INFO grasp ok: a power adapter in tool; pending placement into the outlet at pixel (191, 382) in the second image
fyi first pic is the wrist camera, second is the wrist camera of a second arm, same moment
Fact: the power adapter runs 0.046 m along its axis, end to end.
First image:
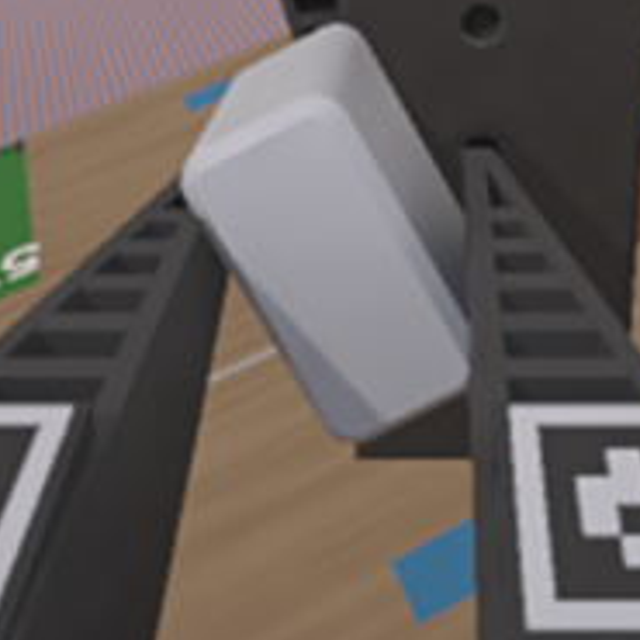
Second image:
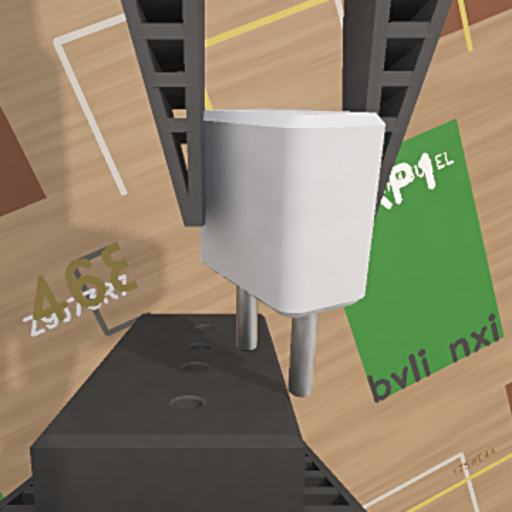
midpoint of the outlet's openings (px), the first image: [481, 90]
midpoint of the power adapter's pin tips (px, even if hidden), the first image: [363, 114]
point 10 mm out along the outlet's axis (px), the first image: [484, 131]
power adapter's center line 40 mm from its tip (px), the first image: [338, 251]
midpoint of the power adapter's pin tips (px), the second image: [271, 367]
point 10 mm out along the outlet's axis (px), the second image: [191, 331]
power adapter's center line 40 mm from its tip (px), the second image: [279, 150]
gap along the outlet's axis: 2 mm
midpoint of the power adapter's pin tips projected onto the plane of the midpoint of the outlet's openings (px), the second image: [270, 378]
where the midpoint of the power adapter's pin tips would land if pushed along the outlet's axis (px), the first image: [364, 105]
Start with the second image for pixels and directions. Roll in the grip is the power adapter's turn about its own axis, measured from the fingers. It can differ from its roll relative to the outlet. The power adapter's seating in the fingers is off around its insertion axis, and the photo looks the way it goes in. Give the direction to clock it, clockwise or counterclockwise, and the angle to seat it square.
clockwise, 28°
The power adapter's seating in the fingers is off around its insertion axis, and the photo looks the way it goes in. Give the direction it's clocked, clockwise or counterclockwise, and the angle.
counterclockwise, 28°
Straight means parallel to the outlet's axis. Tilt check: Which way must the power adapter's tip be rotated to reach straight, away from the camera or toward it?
The tip must be rotated 12° toward the camera.
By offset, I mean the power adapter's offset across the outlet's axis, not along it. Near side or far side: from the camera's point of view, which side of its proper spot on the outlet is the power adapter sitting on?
Far side
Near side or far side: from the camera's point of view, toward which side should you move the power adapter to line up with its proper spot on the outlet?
Near side
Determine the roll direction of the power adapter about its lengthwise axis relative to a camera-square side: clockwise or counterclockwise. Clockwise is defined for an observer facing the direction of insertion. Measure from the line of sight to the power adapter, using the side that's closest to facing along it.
counterclockwise
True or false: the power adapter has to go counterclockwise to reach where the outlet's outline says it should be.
False.
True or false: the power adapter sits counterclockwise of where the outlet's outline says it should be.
True.
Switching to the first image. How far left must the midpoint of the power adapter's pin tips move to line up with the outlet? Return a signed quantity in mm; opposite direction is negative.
-15
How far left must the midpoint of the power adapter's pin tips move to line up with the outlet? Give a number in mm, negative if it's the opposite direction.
-15
